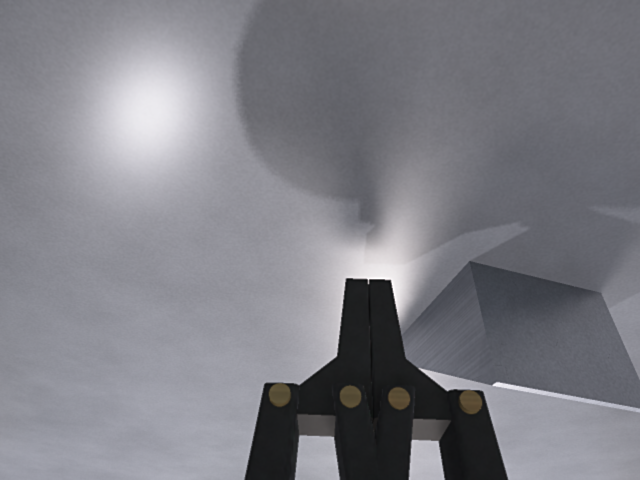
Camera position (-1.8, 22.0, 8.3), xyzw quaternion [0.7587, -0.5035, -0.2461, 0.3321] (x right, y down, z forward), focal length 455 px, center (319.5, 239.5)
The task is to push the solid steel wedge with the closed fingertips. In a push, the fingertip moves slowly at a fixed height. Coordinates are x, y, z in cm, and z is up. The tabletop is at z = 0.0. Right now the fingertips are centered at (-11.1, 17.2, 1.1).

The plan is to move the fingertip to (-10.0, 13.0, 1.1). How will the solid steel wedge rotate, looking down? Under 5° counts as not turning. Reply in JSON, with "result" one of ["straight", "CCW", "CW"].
{"result": "CW"}
